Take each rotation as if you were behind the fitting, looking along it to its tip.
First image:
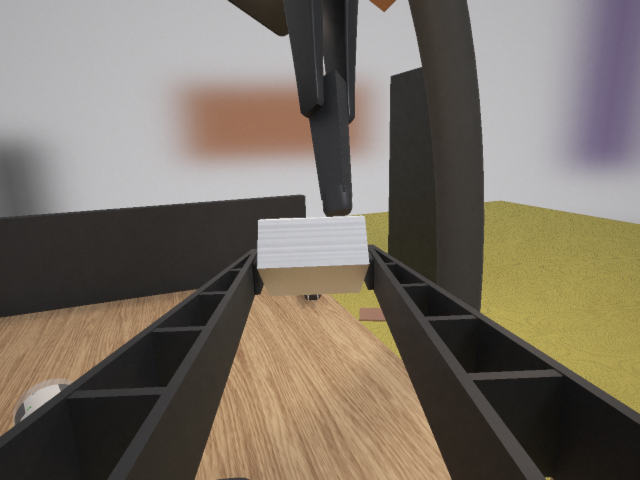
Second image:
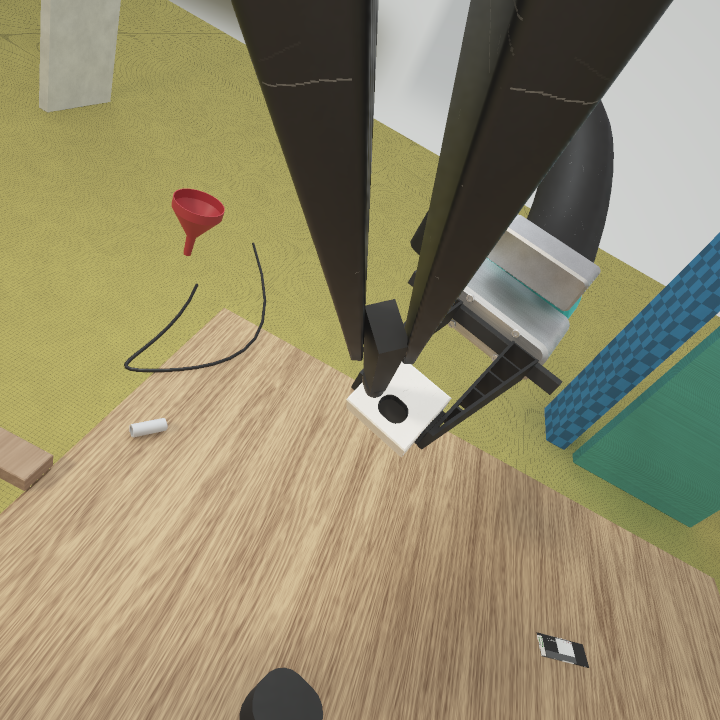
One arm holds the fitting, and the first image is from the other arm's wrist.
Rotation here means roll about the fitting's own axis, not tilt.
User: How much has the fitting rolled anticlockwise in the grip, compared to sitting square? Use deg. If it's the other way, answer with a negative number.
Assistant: +19
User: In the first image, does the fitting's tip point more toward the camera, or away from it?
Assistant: toward
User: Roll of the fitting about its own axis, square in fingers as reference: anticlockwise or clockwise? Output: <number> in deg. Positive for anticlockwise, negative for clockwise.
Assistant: +19
